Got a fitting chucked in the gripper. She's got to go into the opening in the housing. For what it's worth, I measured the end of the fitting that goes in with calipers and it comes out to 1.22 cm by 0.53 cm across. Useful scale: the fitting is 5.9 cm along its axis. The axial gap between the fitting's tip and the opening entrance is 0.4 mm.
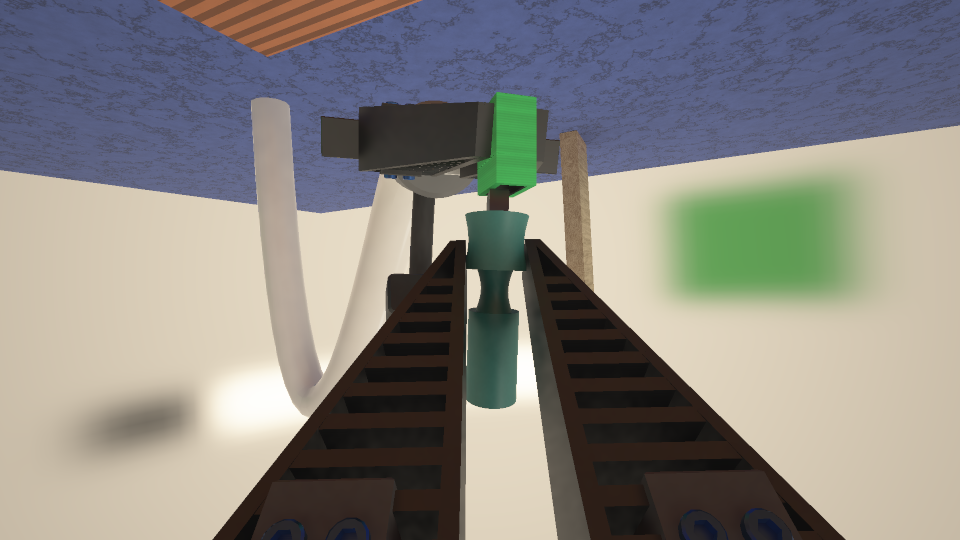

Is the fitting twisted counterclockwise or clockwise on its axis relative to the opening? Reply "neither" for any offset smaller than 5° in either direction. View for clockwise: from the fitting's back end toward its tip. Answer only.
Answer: Counterclockwise
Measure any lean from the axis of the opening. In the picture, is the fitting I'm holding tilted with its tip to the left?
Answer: No
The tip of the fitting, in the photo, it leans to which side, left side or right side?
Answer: right
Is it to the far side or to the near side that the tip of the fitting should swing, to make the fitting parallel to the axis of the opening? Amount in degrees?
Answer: Far side, 1°
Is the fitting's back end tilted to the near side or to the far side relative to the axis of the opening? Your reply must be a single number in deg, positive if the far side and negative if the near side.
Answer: 1
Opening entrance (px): [505, 190]
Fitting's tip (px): [497, 192]
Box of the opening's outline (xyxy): [486, 185, 525, 196]
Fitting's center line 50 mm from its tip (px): [491, 365]
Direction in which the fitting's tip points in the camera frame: [0.03, -1.00, -0.01]
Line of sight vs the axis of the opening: 78°
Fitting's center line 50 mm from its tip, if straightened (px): [497, 366]
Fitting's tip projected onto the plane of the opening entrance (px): [497, 191]
